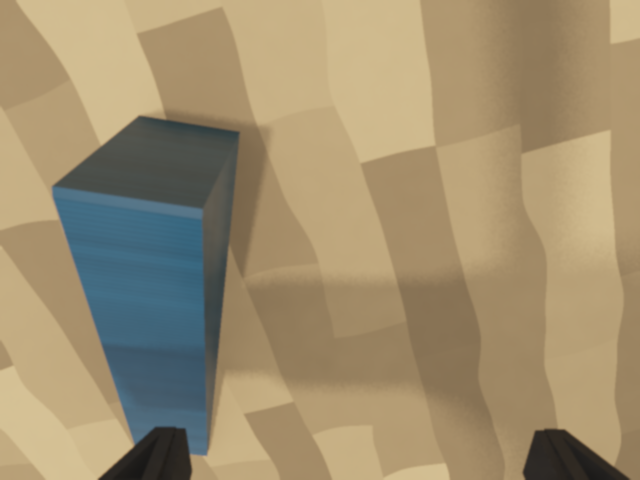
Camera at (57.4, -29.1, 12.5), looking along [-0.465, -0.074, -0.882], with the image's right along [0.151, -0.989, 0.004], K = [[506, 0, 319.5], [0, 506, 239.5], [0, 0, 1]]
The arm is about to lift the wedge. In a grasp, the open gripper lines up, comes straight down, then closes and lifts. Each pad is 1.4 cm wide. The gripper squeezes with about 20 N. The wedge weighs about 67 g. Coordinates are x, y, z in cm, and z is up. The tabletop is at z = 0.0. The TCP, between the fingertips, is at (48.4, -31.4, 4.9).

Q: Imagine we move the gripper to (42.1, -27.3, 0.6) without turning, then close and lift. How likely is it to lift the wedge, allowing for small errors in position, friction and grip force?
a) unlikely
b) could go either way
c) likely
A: b
